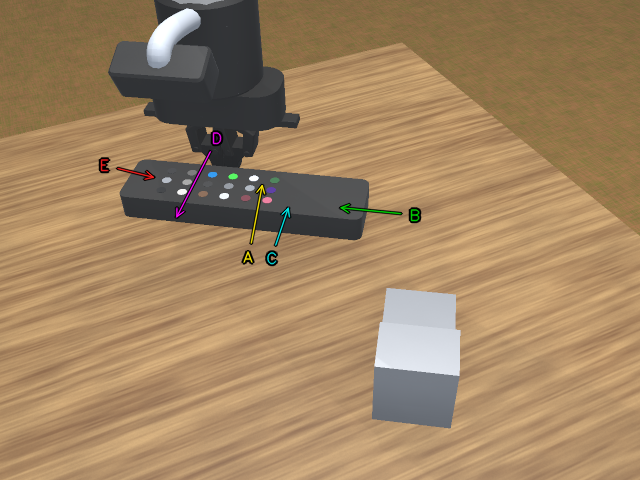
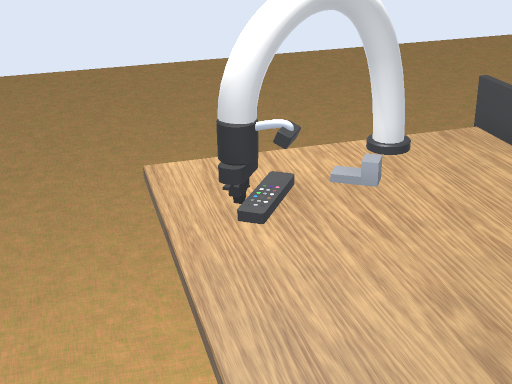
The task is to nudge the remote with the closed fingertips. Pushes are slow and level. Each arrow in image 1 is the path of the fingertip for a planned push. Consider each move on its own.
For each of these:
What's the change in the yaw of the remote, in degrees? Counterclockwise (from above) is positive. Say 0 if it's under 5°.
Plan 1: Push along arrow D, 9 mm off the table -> 35
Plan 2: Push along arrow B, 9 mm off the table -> 0
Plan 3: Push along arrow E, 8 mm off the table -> 0
